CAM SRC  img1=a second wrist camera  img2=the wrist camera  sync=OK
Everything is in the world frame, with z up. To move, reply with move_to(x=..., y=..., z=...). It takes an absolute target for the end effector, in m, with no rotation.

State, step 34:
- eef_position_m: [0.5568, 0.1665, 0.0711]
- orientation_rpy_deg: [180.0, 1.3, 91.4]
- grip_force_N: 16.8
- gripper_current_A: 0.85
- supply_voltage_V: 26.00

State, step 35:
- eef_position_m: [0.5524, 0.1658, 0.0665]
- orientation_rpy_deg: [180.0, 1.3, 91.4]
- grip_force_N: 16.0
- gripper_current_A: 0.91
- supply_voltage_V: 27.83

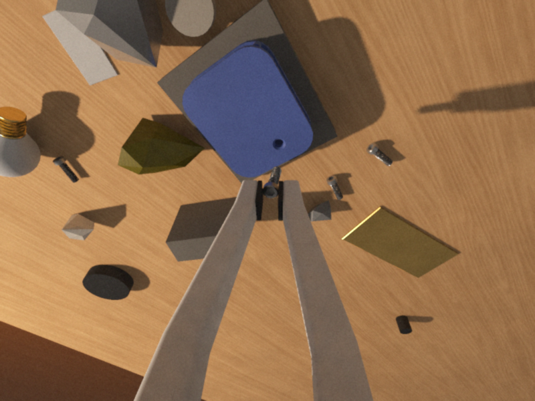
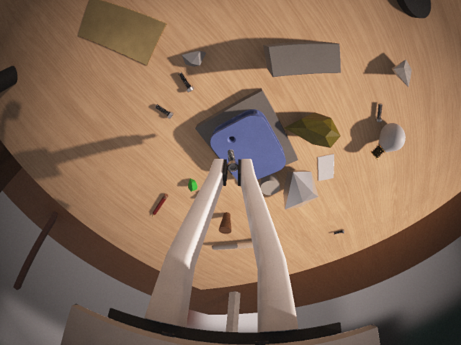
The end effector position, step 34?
[0.5568, 0.1665, 0.0711]
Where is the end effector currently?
[0.5524, 0.1658, 0.0665]
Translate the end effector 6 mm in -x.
move_to(x=0.5464, y=0.1658, z=0.0665)
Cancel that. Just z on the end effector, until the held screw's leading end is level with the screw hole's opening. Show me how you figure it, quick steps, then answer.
Now at [0.5524, 0.1658, 0.0665]
Move by [0.0000, 0.0000, -0.0282]
x: 0.5524 + 0.0000 = 0.5524
y: 0.1658 + 0.0000 = 0.1658
z: 0.0665 - 0.0282 = 0.0383
Final answer: move_to(x=0.5524, y=0.1658, z=0.0383)
